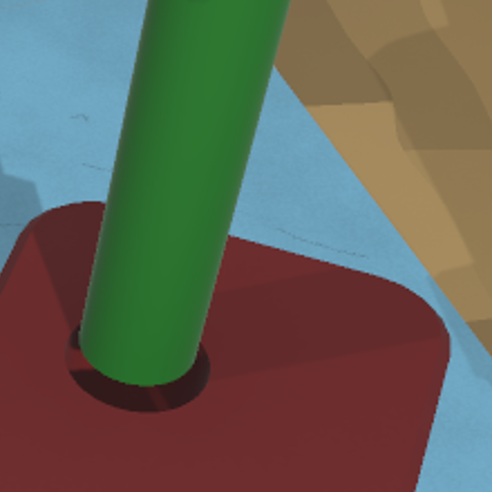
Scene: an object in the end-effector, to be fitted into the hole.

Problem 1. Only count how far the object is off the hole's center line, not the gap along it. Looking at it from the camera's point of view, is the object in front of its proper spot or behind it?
behind
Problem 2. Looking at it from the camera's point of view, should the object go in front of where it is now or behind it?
front
